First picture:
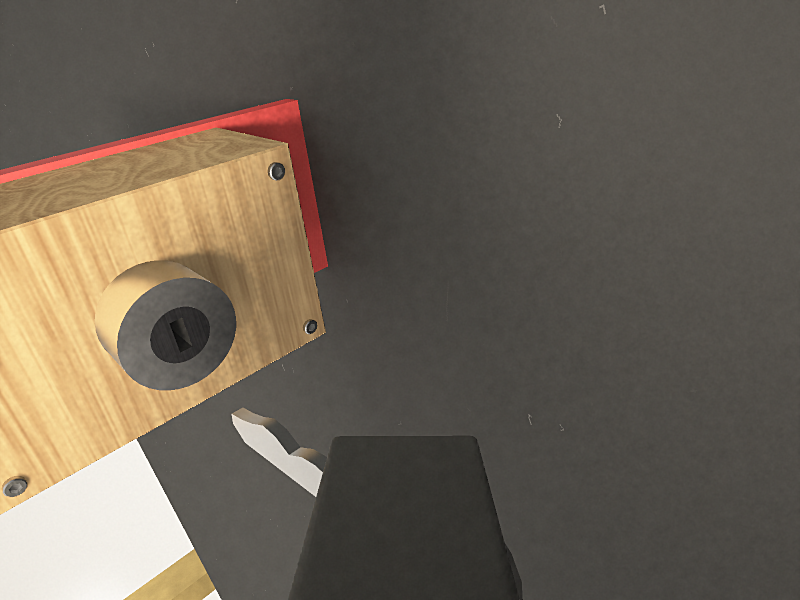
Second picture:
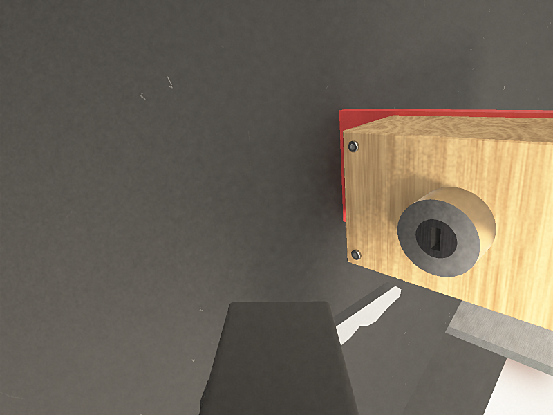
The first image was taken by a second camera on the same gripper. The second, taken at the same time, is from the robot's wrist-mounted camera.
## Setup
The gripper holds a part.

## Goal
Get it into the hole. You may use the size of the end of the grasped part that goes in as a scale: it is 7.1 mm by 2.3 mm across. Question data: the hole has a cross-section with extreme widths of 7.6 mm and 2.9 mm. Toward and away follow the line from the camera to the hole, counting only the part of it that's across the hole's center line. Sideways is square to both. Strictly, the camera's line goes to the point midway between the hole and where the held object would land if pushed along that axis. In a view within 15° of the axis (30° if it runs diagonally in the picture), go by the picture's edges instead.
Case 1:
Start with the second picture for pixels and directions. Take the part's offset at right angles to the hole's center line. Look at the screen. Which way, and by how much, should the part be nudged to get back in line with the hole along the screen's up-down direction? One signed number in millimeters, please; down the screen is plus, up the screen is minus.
-3.4 mm
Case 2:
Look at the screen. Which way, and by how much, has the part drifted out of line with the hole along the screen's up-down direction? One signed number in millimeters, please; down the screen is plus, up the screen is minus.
+3.4 mm
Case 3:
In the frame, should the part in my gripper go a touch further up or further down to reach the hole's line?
up
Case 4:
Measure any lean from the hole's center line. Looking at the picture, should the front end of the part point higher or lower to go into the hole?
higher
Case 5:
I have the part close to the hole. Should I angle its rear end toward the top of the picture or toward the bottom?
Bottom
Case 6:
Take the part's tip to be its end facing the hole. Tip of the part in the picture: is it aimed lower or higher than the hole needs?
lower
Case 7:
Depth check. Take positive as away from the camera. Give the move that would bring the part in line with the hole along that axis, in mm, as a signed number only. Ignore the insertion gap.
+2.9
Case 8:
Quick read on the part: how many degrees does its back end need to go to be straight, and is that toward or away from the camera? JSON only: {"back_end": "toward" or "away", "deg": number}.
{"back_end": "toward", "deg": 2}
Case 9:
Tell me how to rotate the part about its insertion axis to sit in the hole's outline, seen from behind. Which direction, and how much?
Counterclockwise, 7 degrees
